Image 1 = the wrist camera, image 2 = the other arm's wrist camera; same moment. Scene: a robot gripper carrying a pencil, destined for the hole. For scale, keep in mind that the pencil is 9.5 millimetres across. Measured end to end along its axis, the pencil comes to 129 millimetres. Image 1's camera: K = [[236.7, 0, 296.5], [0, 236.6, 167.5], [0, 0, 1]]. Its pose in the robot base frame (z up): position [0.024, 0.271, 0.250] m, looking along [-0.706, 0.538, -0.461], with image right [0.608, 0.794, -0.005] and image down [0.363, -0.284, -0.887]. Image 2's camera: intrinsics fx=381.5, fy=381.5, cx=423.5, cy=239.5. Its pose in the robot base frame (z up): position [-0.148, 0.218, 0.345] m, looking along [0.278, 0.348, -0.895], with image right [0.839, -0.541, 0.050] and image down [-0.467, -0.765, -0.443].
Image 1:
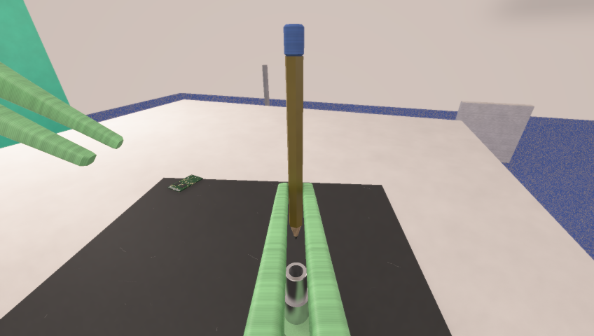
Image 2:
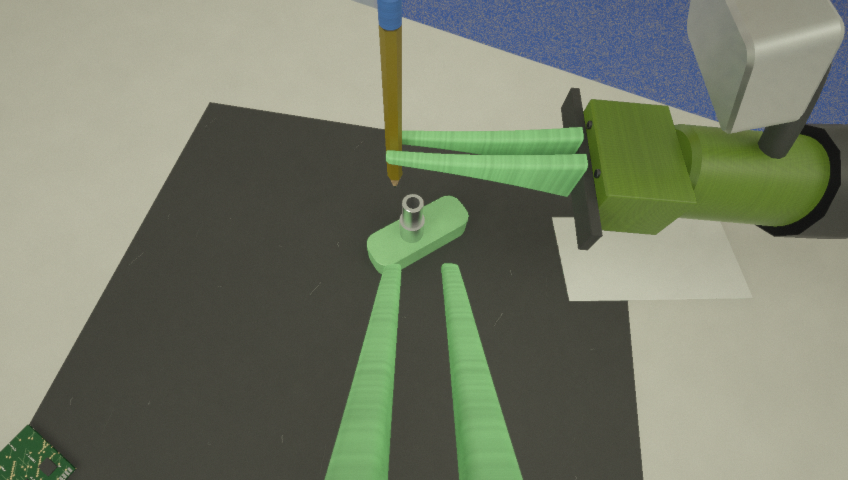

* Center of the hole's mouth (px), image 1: (296, 271)
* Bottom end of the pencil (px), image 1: (295, 238)
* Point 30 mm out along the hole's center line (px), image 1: (295, 238)
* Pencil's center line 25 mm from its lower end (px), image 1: (295, 210)
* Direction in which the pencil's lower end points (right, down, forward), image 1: [0.01, 0.89, 0.46]
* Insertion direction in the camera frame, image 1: [0.01, 0.89, 0.46]
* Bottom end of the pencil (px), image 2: (395, 187)
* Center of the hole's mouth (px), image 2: (413, 202)
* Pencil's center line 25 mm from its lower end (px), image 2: (394, 164)
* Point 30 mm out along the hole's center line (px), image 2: (414, 178)
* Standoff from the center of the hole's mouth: 17.5 mm
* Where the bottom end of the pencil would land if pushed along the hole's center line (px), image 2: (395, 201)
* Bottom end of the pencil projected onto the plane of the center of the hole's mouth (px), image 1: (296, 256)
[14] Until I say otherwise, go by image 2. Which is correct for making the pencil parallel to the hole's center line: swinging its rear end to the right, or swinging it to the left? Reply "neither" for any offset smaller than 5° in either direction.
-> neither
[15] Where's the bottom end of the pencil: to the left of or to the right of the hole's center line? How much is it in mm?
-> 12.4 mm left
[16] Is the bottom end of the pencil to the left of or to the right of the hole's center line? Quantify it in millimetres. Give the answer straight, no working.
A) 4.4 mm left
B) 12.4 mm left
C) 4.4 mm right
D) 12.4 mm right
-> B
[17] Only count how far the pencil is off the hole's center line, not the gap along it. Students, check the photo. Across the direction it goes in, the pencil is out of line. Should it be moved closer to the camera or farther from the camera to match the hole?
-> Closer
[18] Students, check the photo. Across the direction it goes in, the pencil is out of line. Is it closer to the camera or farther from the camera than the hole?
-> Farther
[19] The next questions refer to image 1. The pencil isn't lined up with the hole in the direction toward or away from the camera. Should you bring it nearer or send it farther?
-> Nearer
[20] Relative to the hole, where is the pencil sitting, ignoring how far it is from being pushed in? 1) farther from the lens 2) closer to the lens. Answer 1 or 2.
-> 1
